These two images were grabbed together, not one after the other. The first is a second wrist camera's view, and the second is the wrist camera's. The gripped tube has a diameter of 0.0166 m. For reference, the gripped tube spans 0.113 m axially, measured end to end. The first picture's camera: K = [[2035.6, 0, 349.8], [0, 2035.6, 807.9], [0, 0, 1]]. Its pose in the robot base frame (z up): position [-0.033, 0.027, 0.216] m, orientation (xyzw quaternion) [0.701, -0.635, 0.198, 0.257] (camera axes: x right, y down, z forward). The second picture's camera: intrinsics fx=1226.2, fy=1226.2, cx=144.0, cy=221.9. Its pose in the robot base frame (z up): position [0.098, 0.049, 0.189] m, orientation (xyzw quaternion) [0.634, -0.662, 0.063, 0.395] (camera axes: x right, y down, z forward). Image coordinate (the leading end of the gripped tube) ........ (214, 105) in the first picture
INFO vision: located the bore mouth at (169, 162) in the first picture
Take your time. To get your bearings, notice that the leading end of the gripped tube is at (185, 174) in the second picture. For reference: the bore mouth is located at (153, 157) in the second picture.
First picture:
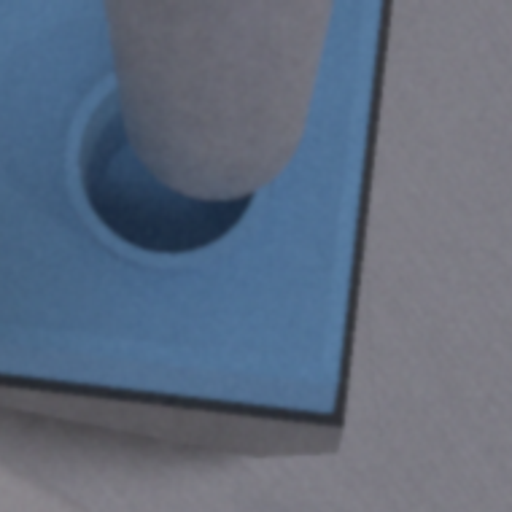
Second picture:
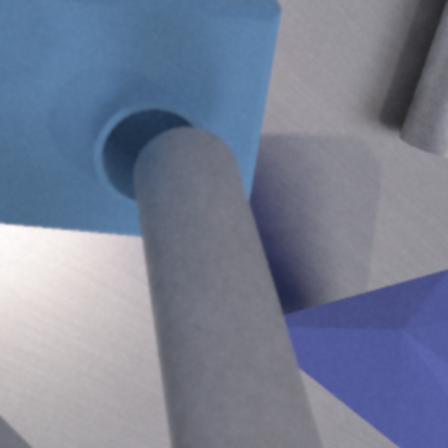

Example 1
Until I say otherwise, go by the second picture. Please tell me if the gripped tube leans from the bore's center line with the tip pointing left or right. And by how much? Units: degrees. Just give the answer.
1.7 deg left
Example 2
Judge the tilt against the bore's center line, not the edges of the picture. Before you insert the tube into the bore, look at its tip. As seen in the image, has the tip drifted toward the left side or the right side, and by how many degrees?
The left side, 1.7 degrees
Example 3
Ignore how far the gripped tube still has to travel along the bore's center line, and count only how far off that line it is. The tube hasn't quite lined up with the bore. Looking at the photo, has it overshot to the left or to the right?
It has overshot to the right.
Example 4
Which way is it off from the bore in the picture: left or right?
Right
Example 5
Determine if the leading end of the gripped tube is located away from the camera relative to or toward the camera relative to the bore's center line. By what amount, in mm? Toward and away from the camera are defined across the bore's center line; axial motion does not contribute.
1.5 mm toward
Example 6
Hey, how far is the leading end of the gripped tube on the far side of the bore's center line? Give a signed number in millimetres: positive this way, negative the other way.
-1.5
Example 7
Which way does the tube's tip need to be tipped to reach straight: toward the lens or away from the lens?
Away from the lens, by 3.5°.
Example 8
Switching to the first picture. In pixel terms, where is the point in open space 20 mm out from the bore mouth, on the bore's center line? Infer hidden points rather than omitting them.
(157, 100)
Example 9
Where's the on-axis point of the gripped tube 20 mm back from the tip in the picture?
(216, 47)
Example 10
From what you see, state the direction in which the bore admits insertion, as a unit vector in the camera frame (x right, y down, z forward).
[-0.04, -0.05, 1.00]
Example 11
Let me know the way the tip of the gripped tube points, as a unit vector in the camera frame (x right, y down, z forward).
[-0.07, -0.11, 0.99]
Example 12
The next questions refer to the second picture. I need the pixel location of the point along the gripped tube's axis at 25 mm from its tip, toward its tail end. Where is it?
(203, 256)
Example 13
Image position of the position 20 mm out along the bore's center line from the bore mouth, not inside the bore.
(158, 209)
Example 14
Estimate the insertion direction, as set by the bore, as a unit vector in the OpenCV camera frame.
[-0.04, -0.45, 0.89]
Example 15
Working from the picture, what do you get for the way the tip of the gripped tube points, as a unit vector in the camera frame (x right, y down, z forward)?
[-0.07, -0.50, 0.86]
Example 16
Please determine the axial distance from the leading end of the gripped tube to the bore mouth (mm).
11.6
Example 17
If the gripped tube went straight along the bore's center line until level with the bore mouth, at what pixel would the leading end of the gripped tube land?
(181, 145)
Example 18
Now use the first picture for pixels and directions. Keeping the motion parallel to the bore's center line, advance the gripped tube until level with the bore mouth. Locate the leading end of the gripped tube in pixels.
(218, 140)
